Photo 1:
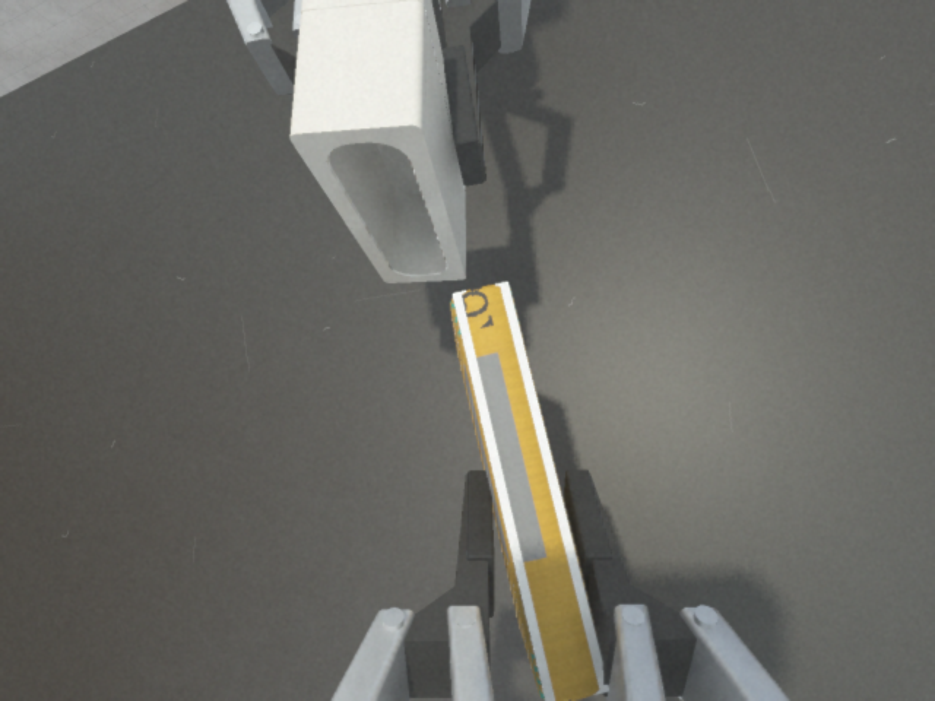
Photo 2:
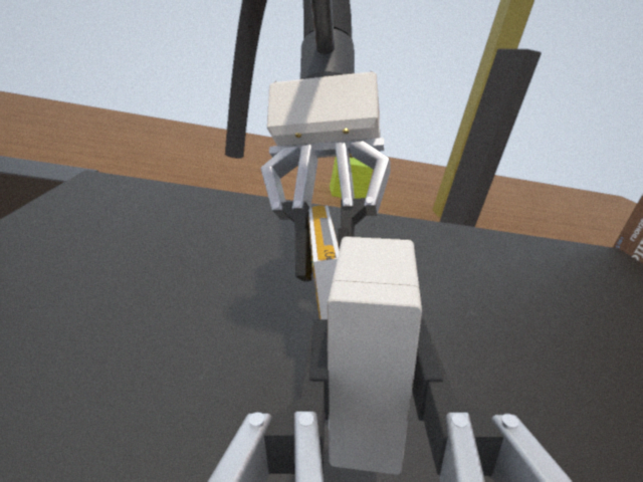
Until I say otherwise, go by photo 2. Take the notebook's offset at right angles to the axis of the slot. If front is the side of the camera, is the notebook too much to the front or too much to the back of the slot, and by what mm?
Too much to the back, 20.8 mm.
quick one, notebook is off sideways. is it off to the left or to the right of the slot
to the left
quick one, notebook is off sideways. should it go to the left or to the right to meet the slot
to the right
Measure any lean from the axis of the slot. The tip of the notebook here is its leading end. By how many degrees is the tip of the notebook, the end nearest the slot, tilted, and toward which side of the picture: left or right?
11° to the right
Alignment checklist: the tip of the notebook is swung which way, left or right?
right
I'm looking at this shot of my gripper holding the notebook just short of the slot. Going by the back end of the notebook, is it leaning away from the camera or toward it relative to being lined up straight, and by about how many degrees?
Away from the camera, 6°
